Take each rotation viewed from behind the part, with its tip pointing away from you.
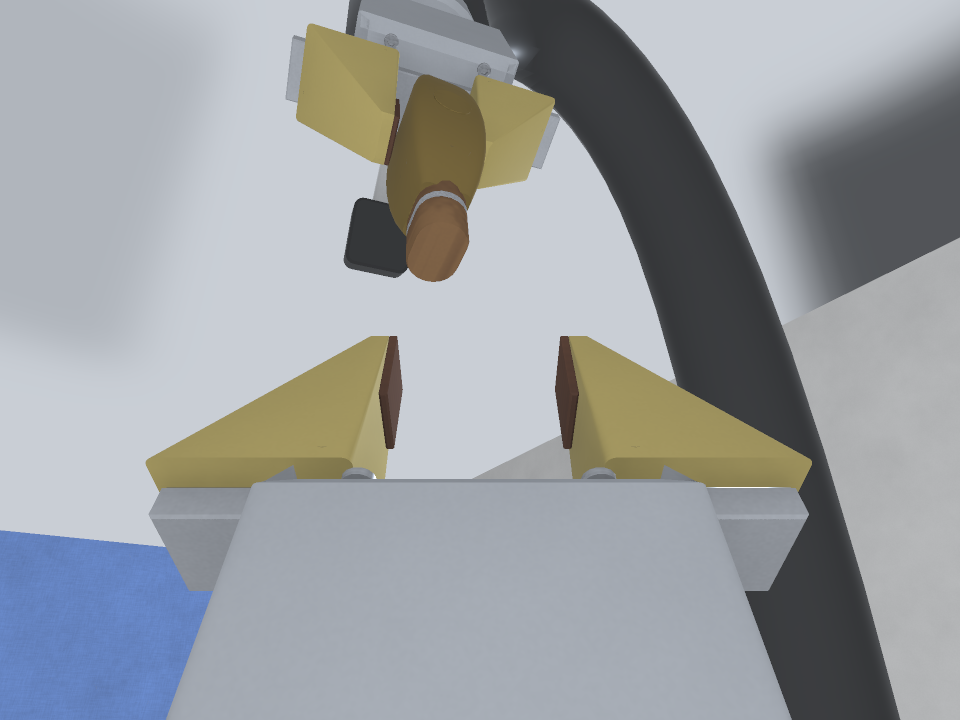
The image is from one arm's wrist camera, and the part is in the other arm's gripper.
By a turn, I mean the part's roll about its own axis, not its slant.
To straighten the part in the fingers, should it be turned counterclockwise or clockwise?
Clockwise
